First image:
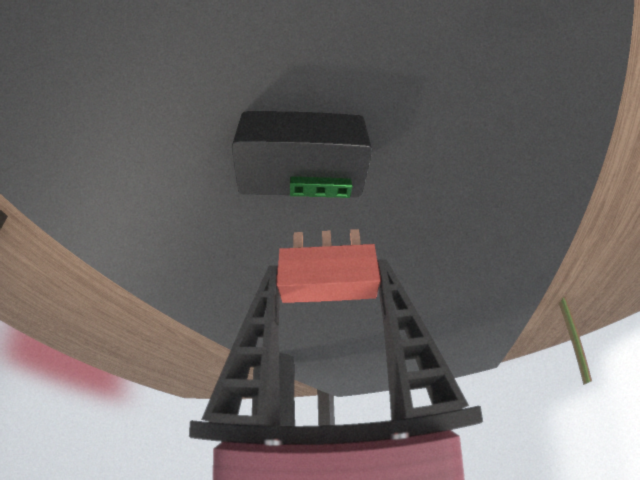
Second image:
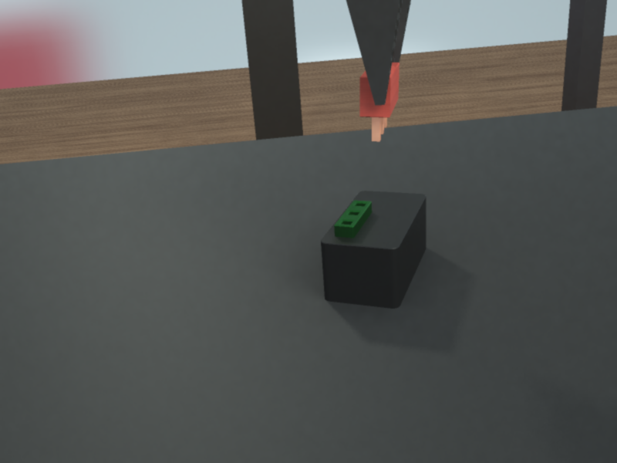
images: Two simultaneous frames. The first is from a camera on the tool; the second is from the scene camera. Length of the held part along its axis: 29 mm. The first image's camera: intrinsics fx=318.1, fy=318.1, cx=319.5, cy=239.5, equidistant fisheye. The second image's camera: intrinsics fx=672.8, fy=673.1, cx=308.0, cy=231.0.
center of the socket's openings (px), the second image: (353, 212)
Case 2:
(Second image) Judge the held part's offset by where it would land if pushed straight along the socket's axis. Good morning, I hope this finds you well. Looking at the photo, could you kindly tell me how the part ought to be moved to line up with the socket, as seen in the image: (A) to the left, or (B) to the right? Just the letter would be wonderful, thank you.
A
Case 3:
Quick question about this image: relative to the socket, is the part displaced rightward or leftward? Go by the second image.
It's displaced rightward.
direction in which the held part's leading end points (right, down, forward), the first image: [-0.02, -0.77, 0.64]
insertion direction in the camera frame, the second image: [0.07, 0.92, 0.39]
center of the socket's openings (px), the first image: (320, 191)
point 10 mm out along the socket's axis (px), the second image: (352, 193)
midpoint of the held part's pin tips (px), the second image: (379, 133)
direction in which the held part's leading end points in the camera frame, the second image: [0.02, 0.92, 0.40]
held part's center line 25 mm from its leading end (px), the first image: (328, 283)
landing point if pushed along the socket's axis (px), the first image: (322, 171)
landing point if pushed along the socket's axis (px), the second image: (381, 214)
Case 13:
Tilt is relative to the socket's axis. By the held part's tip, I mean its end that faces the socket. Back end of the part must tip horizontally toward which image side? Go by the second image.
Left
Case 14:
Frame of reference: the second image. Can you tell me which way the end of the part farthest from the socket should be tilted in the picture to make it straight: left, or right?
Left
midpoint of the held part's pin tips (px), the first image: (326, 233)
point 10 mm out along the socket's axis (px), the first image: (321, 204)
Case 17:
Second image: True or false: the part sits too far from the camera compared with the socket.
False
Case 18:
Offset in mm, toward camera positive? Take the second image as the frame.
3.8 mm
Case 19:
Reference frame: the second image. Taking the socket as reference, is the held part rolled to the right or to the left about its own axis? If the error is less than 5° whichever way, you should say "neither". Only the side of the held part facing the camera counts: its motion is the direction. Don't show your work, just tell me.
right
